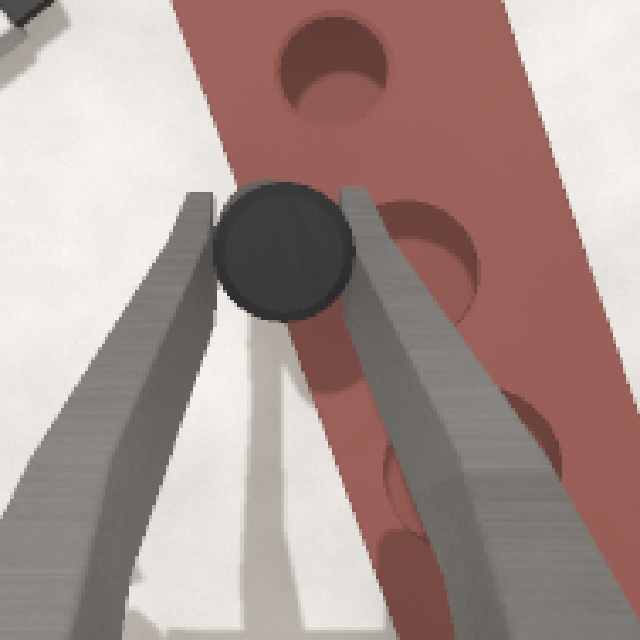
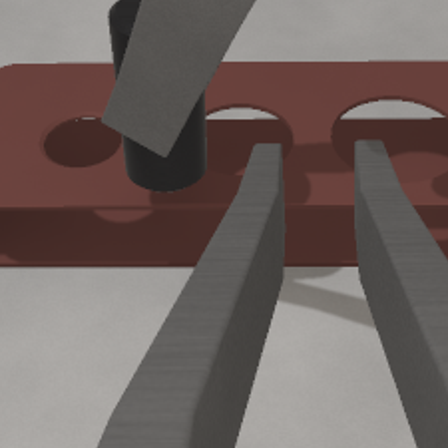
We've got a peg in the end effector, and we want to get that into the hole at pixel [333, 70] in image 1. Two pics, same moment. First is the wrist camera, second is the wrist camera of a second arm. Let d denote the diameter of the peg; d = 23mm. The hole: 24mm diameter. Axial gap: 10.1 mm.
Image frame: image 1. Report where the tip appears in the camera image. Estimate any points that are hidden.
(269, 231)

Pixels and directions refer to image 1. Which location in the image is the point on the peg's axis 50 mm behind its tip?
(283, 252)

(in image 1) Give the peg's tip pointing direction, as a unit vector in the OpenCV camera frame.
[0.02, -0.10, 0.99]

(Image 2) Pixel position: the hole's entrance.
(82, 138)

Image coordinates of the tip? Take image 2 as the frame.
(166, 170)

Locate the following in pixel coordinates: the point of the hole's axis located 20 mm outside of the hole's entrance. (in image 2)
(72, 87)

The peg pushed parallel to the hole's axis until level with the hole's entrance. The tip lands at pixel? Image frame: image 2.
(169, 195)

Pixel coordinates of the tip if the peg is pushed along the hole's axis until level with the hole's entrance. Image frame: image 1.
(269, 228)

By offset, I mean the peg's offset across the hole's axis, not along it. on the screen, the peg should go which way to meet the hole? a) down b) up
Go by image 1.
b

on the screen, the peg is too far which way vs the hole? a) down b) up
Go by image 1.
a

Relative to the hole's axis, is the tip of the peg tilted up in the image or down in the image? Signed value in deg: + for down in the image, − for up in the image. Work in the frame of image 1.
0.1

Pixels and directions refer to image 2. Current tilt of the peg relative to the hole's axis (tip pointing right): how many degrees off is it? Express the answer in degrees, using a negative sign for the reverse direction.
-1.5

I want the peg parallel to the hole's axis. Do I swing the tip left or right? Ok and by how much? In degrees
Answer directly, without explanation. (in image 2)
Right, 1.5°

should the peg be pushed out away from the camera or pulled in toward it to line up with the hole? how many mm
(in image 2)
pushed out away from the camera, 30.4 mm
